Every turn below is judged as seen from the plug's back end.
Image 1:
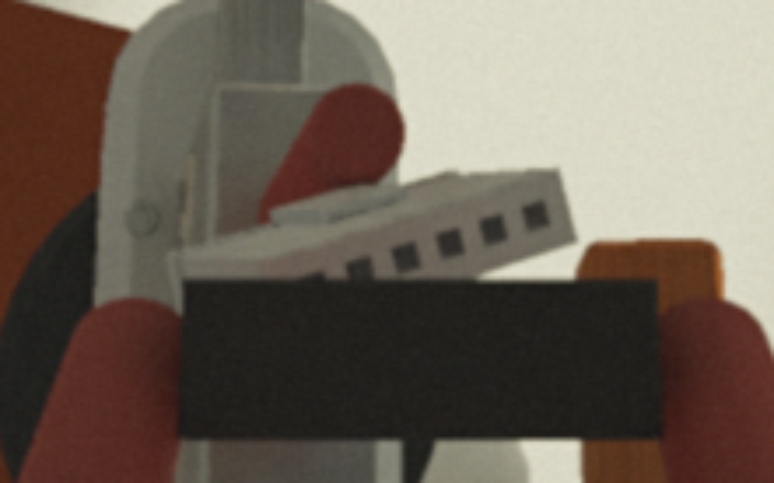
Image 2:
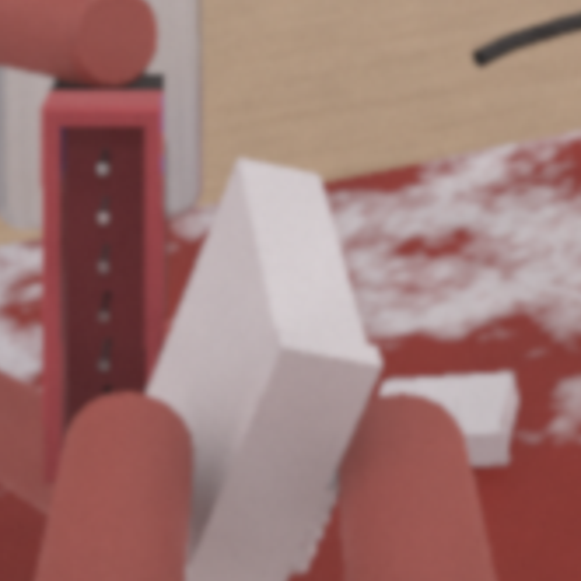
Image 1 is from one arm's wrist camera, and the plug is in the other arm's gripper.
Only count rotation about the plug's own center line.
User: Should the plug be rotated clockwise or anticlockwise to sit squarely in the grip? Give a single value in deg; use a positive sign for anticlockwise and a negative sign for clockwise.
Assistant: +19
